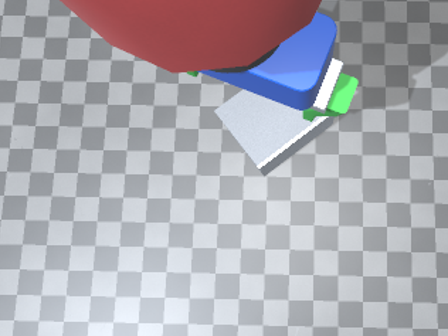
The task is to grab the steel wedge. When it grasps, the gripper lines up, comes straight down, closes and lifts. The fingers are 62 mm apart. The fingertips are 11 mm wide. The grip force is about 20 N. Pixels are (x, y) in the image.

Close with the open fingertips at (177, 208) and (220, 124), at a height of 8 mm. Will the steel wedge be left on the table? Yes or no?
Yes
